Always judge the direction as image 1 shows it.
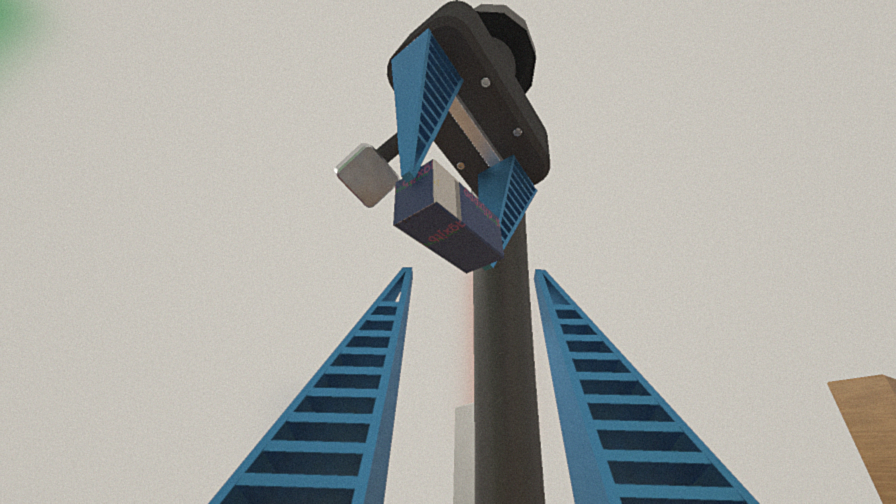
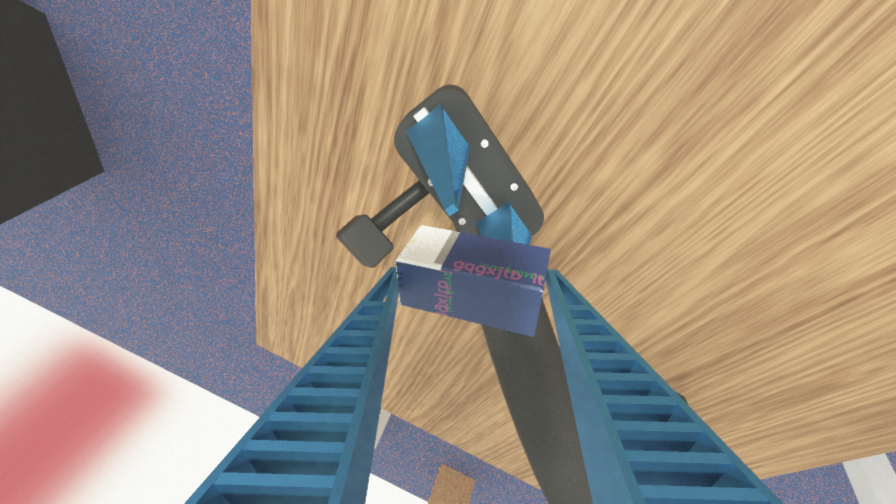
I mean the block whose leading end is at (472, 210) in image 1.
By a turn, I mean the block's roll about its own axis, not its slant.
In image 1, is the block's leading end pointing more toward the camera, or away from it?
toward
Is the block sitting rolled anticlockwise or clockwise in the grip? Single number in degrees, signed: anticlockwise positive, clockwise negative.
17
